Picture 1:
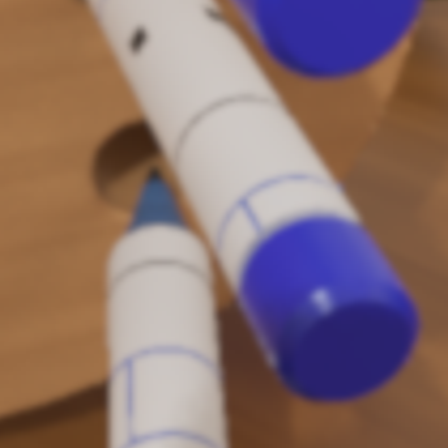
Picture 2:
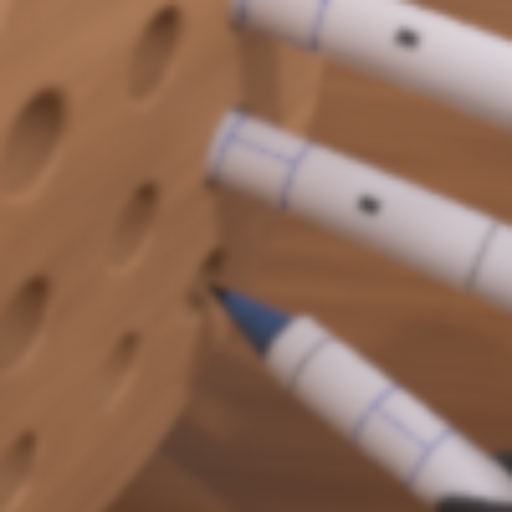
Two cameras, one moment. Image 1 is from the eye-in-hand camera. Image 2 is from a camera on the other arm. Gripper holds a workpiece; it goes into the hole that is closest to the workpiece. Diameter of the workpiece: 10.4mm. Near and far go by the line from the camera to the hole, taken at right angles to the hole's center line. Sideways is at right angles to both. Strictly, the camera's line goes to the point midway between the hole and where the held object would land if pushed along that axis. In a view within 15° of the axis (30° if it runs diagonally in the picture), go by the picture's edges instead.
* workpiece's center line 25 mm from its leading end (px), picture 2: [329, 378]
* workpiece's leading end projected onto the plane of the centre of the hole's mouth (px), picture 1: [154, 168]
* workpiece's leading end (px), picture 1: [154, 169]
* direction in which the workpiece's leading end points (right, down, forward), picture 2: [-0.65, -0.58, 0.49]
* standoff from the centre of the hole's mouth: 0.3 mm

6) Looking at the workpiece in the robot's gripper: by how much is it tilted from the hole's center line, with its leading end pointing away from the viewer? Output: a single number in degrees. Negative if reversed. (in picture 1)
-1

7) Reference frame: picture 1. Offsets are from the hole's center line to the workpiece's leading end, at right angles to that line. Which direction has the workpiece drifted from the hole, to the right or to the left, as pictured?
It has drifted to the right.

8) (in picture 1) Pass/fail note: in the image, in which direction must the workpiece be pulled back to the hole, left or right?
Left
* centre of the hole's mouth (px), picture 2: [204, 287]
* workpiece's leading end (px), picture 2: [208, 285]
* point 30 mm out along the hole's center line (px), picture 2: [377, 367]
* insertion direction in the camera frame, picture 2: [-0.81, -0.41, 0.42]
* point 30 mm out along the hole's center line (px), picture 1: [221, 327]
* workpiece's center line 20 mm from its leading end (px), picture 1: [160, 288]
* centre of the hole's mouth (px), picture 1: [147, 170]
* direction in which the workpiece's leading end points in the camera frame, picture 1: [-0.04, -0.62, 0.79]

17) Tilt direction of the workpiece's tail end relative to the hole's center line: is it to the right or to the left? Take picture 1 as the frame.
left

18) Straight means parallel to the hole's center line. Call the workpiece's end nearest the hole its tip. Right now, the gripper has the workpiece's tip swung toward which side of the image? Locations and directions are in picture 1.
Right
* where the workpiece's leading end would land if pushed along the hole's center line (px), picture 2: [207, 284]

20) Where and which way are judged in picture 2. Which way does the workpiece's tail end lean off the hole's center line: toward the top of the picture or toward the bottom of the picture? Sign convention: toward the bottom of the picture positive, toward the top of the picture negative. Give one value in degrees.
12

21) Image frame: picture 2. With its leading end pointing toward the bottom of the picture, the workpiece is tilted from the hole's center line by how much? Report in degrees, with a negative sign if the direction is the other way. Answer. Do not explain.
-12
